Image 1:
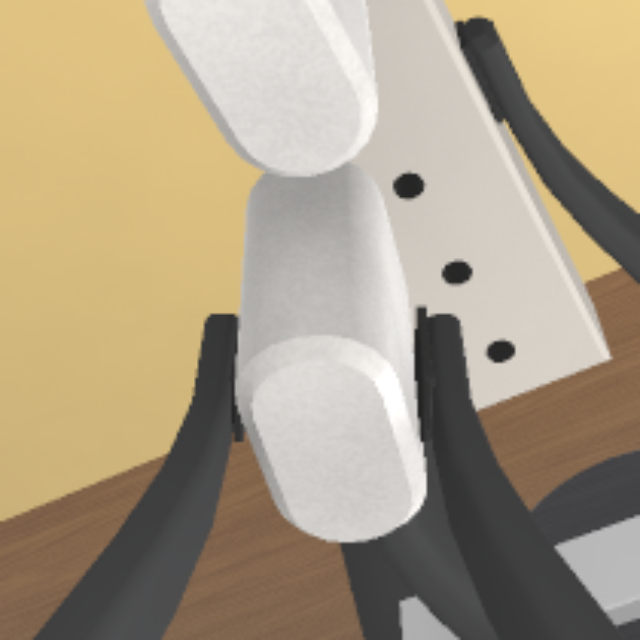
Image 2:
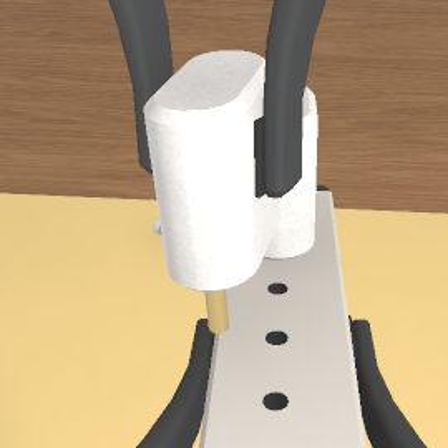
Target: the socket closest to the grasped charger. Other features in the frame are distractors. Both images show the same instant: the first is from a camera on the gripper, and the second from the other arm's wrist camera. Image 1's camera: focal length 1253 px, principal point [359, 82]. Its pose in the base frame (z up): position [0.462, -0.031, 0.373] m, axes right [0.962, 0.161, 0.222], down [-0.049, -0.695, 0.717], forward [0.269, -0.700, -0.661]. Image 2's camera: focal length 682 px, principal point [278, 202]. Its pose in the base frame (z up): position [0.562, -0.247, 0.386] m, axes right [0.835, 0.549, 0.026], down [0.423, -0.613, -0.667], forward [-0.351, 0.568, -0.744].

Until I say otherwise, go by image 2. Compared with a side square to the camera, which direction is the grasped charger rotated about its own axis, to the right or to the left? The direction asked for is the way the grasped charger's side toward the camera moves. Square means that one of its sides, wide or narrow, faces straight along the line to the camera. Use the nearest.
Left

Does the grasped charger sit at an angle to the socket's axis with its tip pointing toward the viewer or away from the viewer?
Away

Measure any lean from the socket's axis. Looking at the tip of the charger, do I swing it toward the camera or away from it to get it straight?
Toward

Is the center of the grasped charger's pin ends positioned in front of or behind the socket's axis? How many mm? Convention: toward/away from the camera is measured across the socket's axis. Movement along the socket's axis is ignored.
0 mm

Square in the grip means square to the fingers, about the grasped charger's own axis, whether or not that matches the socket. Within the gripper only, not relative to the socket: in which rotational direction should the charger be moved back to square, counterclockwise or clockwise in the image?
Clockwise

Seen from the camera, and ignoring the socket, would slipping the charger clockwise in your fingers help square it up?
Yes

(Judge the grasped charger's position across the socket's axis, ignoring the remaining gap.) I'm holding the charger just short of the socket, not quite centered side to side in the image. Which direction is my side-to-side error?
Leftward.

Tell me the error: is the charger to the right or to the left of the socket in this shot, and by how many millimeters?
To the left, 10 millimeters

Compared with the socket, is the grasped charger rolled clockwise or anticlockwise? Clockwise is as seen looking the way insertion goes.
Clockwise

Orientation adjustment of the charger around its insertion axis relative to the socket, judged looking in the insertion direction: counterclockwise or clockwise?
counterclockwise

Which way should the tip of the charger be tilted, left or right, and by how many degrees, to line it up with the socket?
Left, 2.3 degrees

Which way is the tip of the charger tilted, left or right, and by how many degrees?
Right, 2.3 degrees
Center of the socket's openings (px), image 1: [383, 140]
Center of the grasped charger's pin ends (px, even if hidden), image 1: [327, 184]
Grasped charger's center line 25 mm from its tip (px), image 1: [330, 294]
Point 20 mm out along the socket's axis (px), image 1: [392, 214]
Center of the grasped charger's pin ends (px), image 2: [231, 301]
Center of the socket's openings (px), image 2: [277, 311]
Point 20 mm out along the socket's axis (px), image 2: [277, 236]
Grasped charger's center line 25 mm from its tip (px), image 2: [223, 206]
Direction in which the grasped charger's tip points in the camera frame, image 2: [0.04, 0.86, 0.51]
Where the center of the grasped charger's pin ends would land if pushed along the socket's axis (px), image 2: [232, 314]
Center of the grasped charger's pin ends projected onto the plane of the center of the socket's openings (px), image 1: [327, 171]
